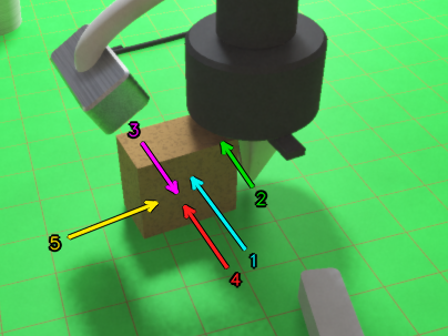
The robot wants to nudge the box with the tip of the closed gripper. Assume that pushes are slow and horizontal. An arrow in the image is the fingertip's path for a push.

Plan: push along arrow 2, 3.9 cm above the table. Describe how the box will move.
It slides, and turns counterclockwise by about 40° (seen from above).
